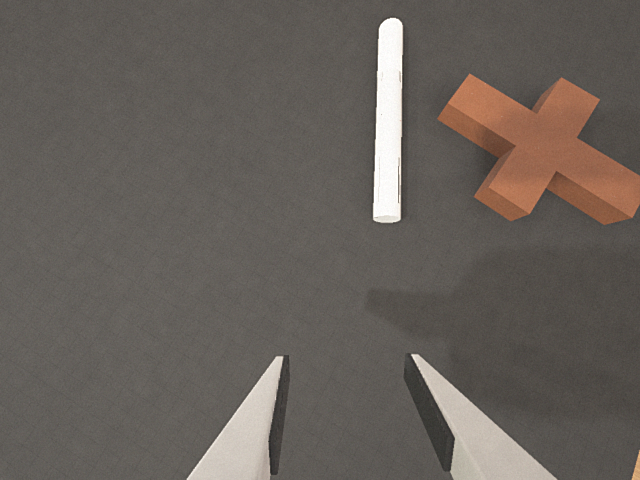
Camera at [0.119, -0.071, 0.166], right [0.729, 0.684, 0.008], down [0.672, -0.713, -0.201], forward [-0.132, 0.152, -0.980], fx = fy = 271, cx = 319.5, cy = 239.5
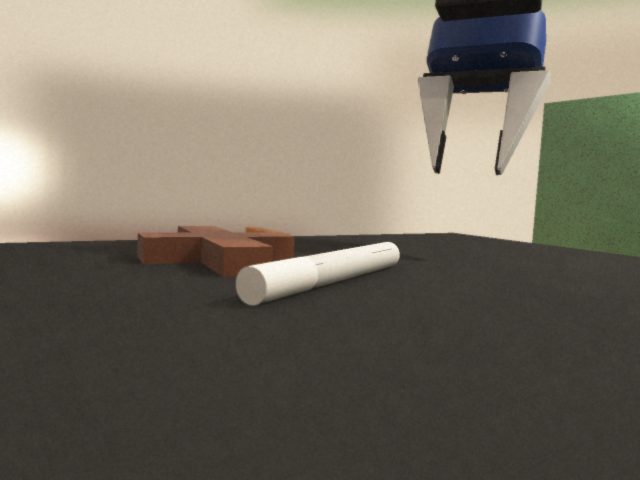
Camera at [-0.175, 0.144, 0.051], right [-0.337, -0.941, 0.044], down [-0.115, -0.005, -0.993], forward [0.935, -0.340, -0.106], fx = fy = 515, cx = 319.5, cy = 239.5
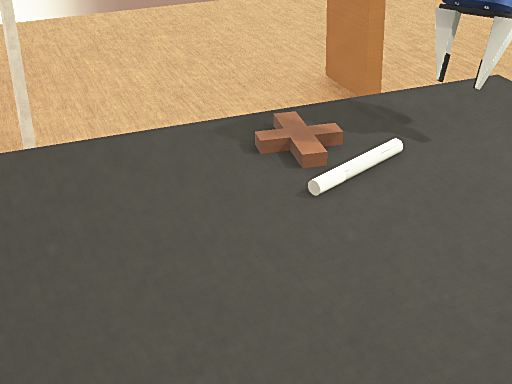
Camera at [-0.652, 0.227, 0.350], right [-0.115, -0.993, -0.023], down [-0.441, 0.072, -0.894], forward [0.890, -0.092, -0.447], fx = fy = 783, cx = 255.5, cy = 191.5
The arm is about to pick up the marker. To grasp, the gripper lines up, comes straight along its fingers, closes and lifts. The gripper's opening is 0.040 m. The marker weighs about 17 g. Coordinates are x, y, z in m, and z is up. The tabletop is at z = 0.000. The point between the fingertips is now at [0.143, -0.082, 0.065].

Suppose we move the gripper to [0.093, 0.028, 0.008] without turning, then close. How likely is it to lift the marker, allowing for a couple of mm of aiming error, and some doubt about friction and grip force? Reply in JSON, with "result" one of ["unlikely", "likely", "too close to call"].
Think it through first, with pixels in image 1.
Open fingertips: [361, 151] and [423, 151]
Their height above the table: 0.008 m
Way in: clear.
The fingers overlap it by 0.012 m from their tips.
Width at the pads: 0.015 m
Once gripped, the pads press on it head-on.
Weight: about 17 g
Center of mass: [388, 116]
The pads can hold that.
Answer: {"result": "likely"}

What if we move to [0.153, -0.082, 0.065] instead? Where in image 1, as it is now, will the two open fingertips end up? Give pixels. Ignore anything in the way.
[310, 388] and [426, 386]

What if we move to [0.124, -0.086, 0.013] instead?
[268, 321] and [341, 320]
